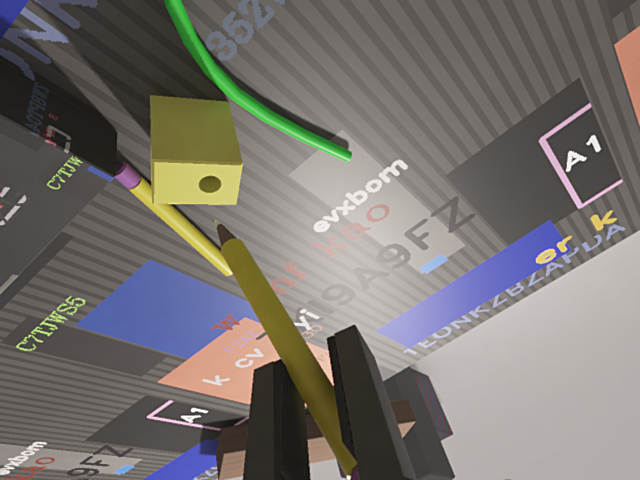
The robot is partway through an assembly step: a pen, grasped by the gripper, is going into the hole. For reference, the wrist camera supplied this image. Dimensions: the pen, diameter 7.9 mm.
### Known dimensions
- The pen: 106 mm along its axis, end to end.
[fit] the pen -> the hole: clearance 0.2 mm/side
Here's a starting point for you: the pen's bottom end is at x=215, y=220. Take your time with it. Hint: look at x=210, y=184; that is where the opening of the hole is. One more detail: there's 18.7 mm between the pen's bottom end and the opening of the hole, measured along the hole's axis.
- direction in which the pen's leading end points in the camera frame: [-0.47, -0.58, 0.66]
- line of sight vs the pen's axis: 40°
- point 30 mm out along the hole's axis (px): x=219, y=243
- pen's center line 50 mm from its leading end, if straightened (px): x=235, y=345
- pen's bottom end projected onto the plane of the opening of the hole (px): x=210, y=184
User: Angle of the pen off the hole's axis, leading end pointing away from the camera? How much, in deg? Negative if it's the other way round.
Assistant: 7
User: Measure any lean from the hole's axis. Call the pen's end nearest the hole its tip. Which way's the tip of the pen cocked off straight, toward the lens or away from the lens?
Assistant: Away
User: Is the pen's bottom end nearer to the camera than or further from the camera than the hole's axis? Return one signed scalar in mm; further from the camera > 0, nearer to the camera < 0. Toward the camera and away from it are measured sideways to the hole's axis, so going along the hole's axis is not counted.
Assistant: 0.2
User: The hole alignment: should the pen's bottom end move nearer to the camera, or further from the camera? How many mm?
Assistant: nearer, 0.2 mm
